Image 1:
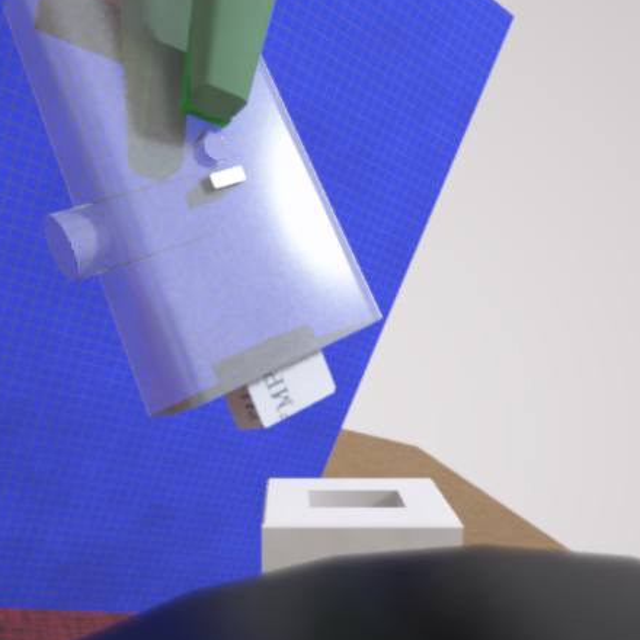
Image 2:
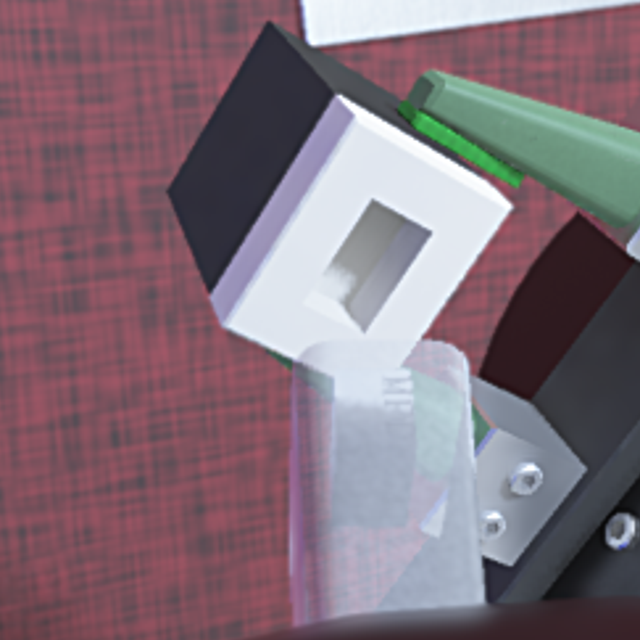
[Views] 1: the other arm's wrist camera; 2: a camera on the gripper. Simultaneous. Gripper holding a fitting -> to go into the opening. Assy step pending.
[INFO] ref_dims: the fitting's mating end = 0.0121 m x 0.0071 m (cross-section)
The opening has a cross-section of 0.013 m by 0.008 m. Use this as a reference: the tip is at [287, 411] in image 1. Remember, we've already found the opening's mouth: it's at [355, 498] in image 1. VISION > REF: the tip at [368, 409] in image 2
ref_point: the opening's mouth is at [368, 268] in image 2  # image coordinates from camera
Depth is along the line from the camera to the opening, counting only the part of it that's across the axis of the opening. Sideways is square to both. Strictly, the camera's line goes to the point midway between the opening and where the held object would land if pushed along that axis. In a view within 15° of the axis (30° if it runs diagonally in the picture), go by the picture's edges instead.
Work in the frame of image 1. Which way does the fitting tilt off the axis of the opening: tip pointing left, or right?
Right
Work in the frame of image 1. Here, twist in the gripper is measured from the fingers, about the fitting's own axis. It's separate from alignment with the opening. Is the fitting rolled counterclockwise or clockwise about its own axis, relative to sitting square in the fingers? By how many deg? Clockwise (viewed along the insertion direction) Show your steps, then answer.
Across its tip, its midline runs from [253, 429] to [320, 394]
Square in the fingers, that would run from [253, 429] to [320, 394]
So it's rolled about 0°
So: 0°
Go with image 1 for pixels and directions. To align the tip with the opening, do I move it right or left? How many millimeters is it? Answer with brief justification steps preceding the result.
Tip at [287, 411], opening at [355, 498]
Gap along the axis ≈ 12.8 mm
Pushed straight in, it lands at [287, 503]
Its miss has a component of 67.3 px left
Scale that way ≈ 7.28 px/mm
Offset = 67.3 / 7.28 = 9.2 mm
So: Right, 9.2 mm
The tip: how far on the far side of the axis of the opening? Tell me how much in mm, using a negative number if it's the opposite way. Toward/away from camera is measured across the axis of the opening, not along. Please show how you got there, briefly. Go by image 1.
Image 1: tip at [287, 411], opening at [355, 498]
Image 2: tip at [368, 409], opening at [368, 268]
Let g be the gap along the axis, d the offset away from image 1's camera, and s the offset to the right in image 1
s ≈ -9.3 mm
In image 1 it looks 11.2 mm out along the axis: 0.95 g + 0.31 d + 0.02 s = 11.2
In image 2 it looks 11.2 mm out along the axis: 0.49 g - 0.81 d - 0.32 s = 11.2
Solving: g = 12.8 mm, d = -2.4 mm
So: -2.4
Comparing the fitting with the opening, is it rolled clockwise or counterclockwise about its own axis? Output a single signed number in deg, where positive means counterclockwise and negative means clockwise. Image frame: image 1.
34
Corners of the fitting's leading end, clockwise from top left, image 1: [241, 430], [306, 396], [334, 391], [266, 427]
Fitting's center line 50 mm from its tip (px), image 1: [129, 24]
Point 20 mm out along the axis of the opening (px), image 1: [358, 354]
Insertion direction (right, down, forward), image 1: [0.00, 0.97, 0.23]
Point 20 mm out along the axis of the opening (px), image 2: [431, 359]
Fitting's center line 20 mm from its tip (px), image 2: [378, 585]
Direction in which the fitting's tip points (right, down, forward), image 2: [0.02, -0.73, 0.68]
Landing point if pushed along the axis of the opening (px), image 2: [334, 348]
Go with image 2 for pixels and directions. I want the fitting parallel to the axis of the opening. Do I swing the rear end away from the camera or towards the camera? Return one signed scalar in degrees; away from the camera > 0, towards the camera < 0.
-10
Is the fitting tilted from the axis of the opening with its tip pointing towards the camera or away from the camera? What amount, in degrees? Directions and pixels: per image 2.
Towards, 10°
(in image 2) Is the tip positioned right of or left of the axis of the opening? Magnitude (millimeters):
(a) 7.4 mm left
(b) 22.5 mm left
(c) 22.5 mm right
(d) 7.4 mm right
a
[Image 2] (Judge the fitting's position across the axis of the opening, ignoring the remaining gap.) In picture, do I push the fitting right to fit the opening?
Yes
